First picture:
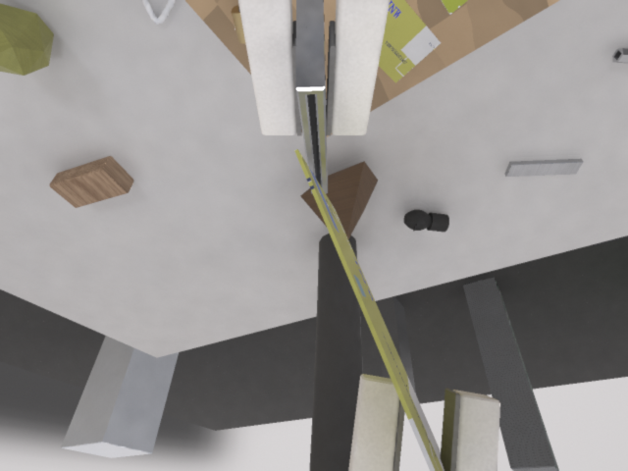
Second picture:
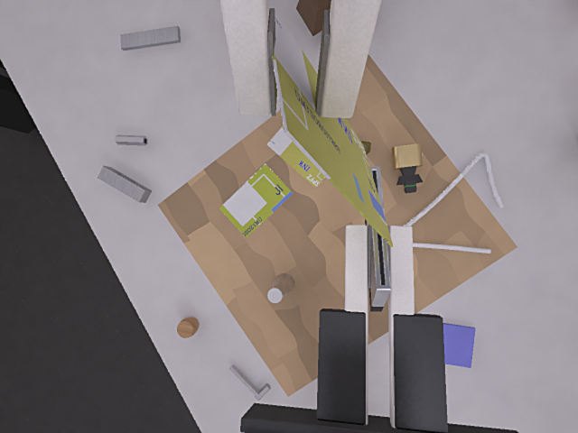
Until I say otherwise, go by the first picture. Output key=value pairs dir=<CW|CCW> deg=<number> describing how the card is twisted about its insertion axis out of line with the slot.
dir=CCW deg=10.4
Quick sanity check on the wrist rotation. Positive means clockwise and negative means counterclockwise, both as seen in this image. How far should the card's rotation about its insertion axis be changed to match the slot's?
10.4°
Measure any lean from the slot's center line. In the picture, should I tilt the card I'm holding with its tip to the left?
No
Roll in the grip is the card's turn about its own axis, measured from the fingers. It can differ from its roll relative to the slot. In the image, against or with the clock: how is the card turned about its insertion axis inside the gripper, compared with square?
against the clock
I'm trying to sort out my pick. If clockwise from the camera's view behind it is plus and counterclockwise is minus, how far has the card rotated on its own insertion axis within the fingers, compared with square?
-11.1°
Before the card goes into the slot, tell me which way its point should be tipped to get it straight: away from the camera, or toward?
Toward
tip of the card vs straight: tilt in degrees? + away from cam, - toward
+2.2°
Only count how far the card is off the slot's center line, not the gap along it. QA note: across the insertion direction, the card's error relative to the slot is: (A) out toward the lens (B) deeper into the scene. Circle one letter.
B
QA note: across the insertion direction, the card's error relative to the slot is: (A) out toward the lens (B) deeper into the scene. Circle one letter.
B
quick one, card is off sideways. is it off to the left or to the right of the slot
to the right
